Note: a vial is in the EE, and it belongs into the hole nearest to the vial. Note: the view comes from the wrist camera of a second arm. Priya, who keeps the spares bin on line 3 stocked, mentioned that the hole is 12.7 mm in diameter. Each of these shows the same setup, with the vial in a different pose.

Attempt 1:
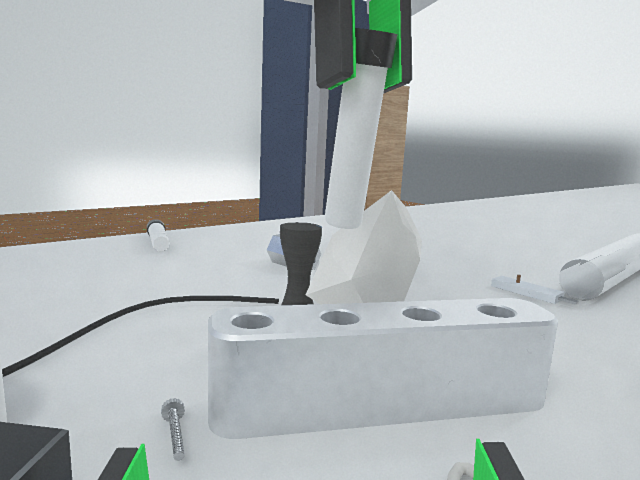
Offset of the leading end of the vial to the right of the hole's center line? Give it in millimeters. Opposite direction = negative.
-1.0
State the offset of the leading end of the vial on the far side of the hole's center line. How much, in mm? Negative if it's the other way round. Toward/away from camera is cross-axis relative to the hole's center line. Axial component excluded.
2.0
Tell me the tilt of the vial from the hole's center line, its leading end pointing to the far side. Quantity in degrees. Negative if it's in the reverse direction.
8

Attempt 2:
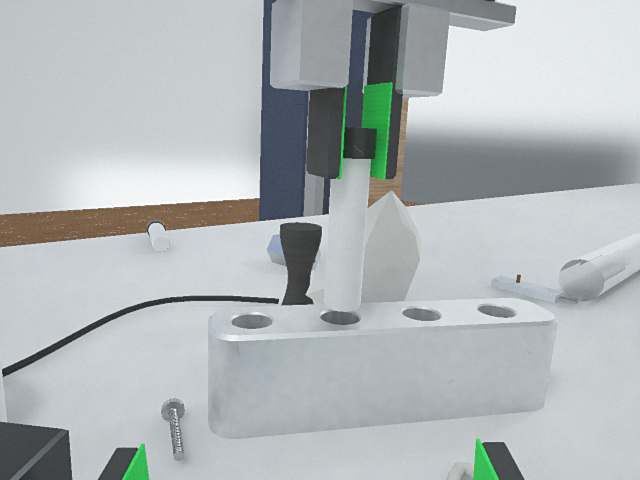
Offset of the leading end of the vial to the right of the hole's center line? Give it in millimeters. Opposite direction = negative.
0.4
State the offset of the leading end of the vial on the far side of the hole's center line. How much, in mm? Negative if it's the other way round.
-0.1
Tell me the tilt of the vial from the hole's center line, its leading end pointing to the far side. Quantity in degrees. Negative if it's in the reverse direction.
0

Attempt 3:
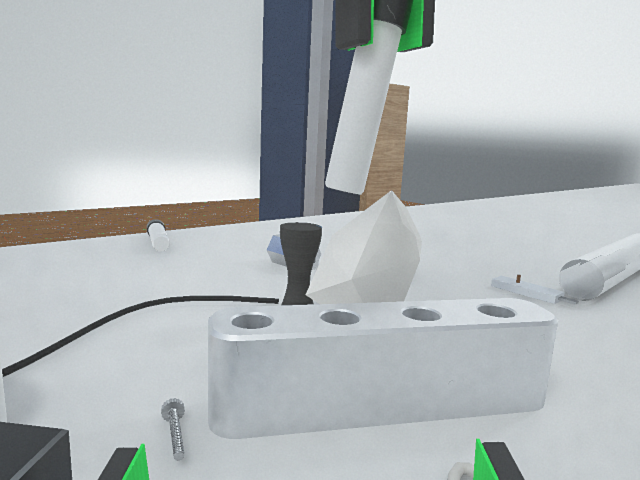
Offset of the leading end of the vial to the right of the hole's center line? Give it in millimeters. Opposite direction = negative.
-1.3
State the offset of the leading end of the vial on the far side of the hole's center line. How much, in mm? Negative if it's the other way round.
-3.5
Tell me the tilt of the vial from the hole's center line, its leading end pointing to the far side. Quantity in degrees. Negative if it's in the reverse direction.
-4

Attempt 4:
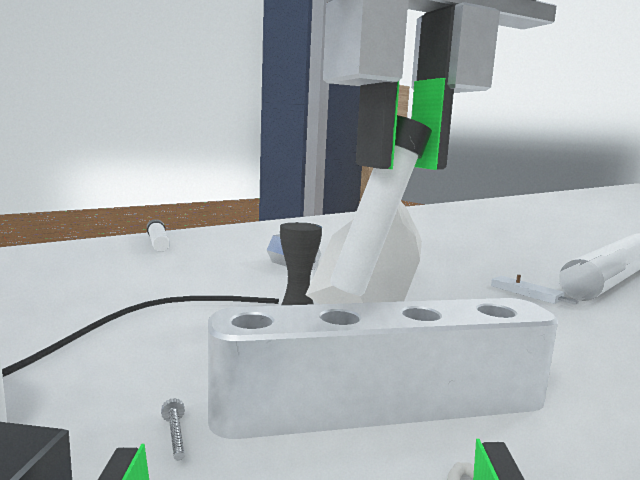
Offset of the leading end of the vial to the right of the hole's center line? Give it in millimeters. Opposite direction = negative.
1.4
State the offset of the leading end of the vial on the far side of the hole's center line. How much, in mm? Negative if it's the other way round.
0.9
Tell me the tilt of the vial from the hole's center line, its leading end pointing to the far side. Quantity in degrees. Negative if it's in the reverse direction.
-10

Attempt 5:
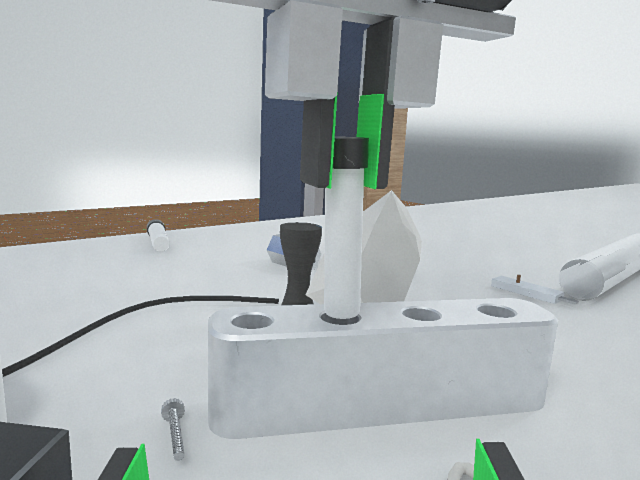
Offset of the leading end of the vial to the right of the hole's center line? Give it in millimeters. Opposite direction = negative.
0.5
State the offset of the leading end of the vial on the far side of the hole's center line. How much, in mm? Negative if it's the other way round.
1.6
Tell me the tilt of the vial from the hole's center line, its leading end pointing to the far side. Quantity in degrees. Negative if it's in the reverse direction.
1

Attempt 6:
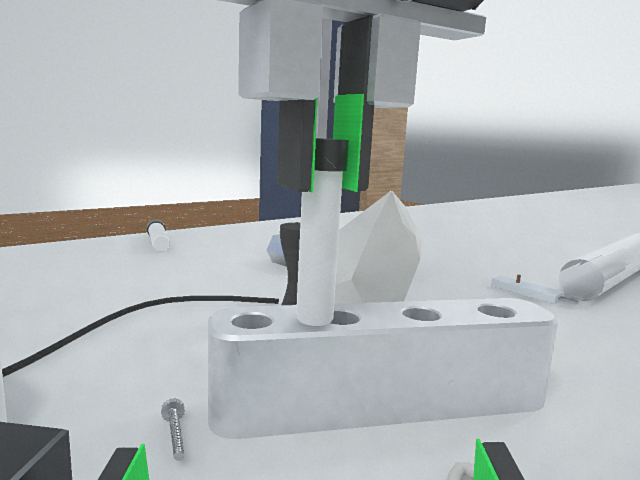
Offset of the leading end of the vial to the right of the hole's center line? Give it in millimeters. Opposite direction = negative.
-8.2
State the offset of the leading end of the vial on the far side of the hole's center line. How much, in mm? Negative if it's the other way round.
-4.2
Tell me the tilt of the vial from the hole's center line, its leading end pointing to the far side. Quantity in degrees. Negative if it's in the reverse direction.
0

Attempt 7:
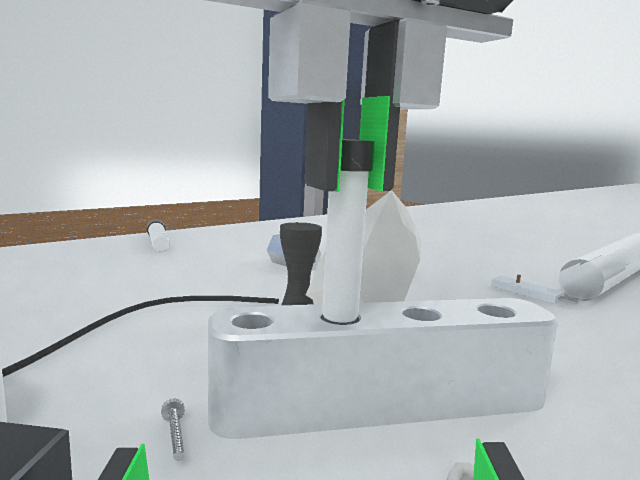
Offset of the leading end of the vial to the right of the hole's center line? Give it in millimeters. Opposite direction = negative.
0.0
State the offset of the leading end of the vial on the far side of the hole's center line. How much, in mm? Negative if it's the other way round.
0.0
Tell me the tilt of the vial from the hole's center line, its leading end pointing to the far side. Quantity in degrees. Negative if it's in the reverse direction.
0

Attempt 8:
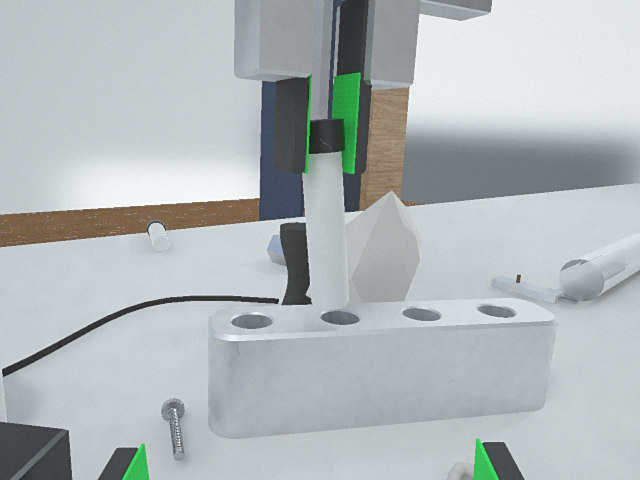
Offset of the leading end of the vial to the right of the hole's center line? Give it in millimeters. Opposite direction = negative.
-3.3
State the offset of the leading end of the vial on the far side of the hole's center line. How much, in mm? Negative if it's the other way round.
-3.8
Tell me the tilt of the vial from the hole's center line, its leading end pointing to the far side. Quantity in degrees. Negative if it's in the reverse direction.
3
